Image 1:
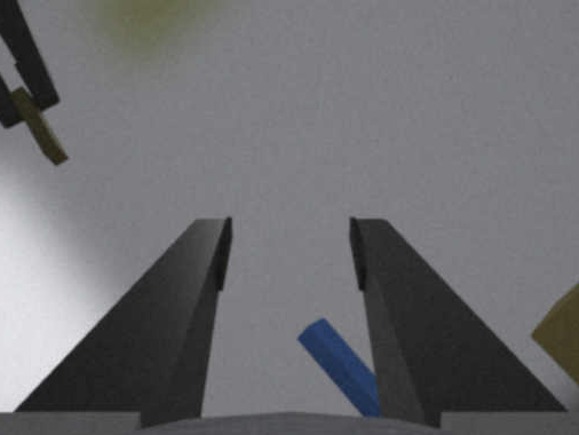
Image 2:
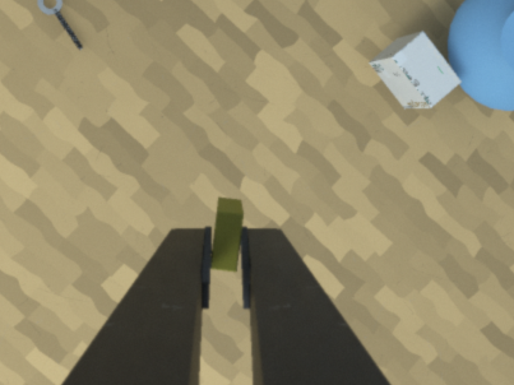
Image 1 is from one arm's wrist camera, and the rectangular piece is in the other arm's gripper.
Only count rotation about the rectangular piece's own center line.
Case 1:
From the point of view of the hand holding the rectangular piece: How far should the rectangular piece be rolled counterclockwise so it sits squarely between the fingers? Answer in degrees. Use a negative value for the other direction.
+7
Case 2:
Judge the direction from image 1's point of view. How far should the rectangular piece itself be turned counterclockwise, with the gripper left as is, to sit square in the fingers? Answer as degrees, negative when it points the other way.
-7
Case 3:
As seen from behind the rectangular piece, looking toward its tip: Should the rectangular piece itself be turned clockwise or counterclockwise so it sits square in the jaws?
counterclockwise
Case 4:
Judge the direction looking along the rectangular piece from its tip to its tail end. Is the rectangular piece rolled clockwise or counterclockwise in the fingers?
counterclockwise
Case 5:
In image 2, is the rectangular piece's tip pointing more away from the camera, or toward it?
away
